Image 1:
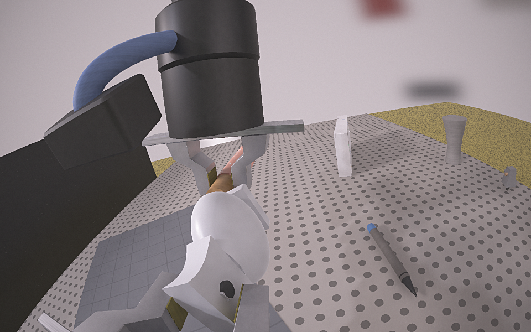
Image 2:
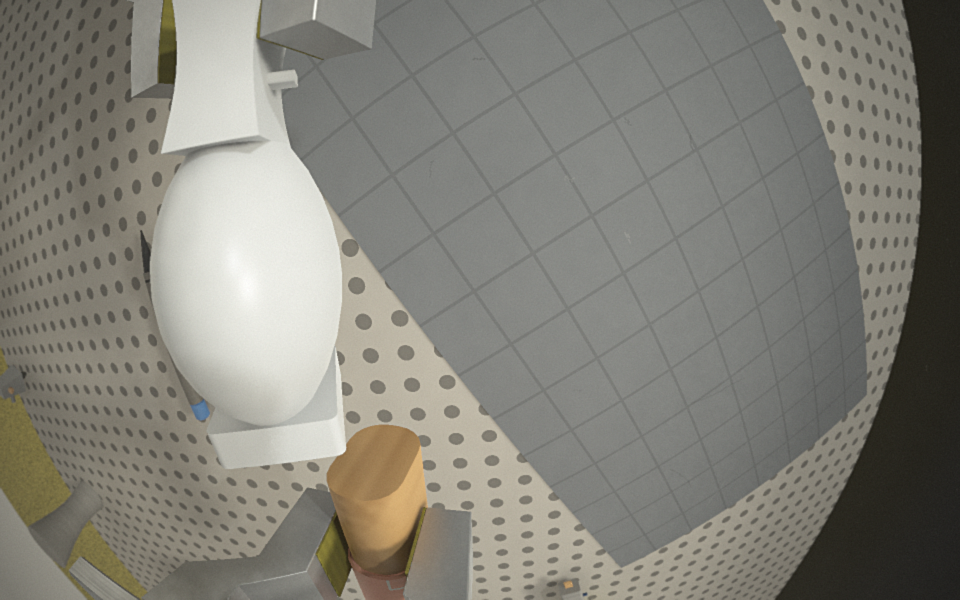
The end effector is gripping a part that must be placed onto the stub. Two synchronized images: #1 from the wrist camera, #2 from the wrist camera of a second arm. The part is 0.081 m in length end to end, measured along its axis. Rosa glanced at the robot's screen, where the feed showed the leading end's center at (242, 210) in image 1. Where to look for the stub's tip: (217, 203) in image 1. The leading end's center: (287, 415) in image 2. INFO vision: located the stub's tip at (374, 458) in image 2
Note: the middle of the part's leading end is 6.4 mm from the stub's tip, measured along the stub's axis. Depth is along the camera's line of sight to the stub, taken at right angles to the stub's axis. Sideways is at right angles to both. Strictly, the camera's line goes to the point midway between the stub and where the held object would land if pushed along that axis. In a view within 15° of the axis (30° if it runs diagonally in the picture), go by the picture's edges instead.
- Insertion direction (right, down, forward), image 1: [0.12, -0.35, 0.93]
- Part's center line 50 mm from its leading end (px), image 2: (241, 170)
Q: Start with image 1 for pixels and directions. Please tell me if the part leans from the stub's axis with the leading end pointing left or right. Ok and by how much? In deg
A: Left, 1°
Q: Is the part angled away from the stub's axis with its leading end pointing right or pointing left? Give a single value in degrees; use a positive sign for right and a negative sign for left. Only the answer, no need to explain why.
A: -1
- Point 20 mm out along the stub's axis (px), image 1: (207, 218)
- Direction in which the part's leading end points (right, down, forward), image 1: [0.09, -0.35, 0.93]
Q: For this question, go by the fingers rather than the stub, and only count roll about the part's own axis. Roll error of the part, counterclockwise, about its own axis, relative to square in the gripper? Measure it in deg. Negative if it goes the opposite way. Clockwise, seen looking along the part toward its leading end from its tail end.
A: 30
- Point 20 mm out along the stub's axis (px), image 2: (359, 373)
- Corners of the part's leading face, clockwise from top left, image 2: (247, 385), (340, 372), (347, 455), (220, 470)
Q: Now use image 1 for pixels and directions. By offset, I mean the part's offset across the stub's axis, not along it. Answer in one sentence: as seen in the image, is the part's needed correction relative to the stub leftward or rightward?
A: Its needed correction is leftward.
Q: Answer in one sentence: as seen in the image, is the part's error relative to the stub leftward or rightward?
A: Its error is rightward.
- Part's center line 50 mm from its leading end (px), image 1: (224, 262)
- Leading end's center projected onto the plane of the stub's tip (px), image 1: (244, 205)
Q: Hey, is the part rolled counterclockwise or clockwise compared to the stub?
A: Counterclockwise
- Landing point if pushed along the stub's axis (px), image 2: (294, 439)
